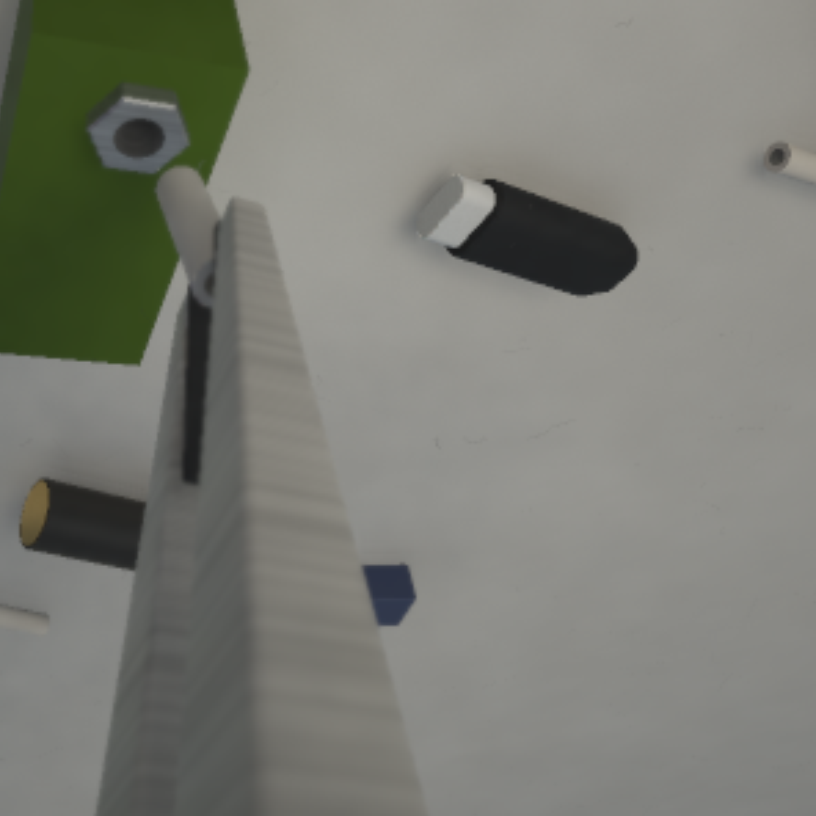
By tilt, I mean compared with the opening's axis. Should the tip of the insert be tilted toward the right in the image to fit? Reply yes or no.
yes

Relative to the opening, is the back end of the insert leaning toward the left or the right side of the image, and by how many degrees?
Toward the right side, 7 degrees

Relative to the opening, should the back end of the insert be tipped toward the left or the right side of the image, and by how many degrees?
Toward the left side, 7 degrees

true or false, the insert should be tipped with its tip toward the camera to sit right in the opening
true

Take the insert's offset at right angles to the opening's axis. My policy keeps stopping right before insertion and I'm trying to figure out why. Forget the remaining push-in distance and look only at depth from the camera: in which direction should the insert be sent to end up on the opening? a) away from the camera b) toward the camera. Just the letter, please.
b

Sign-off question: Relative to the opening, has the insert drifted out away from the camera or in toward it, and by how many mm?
Out away from the camera, 2.2 mm

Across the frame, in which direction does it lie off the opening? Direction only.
right
